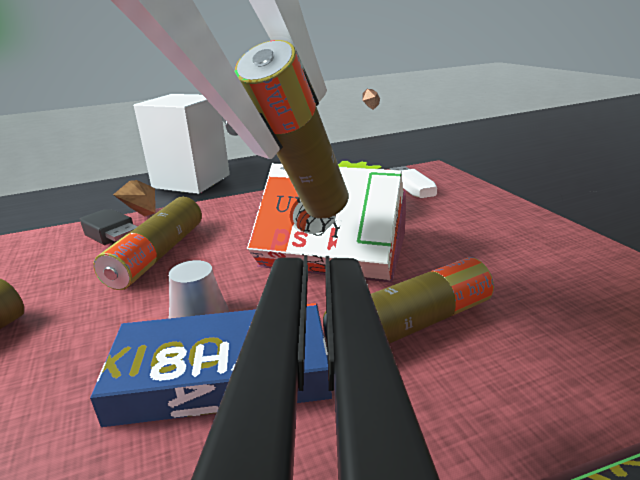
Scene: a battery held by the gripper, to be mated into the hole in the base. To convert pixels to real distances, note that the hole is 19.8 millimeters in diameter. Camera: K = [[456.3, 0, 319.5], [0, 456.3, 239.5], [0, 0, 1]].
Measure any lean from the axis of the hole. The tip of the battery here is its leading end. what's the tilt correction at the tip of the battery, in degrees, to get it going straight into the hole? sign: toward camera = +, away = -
-8°
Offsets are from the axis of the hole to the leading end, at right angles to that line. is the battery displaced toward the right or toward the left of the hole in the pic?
toward the right
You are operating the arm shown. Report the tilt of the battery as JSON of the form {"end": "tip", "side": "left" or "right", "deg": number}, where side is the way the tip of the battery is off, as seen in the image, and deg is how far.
{"end": "tip", "side": "right", "deg": 3}
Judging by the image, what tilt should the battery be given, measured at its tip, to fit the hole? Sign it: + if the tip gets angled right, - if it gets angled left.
-3°
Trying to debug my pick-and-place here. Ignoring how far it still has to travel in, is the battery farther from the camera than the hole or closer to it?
Closer
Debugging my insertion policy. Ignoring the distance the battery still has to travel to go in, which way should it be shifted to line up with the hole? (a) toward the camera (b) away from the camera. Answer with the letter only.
b
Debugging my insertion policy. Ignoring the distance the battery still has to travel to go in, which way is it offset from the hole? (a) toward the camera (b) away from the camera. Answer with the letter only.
a
